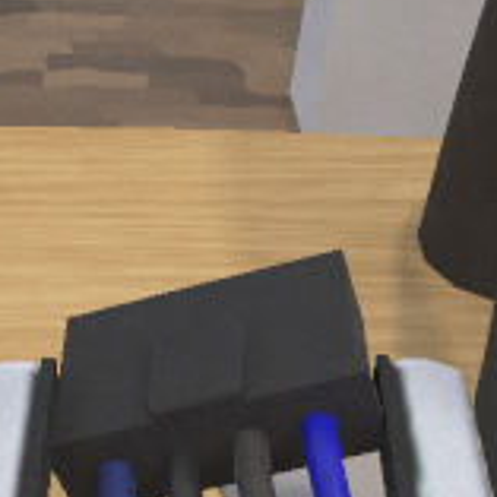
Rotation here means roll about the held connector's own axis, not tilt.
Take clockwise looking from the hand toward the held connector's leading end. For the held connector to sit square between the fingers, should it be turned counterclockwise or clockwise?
Clockwise
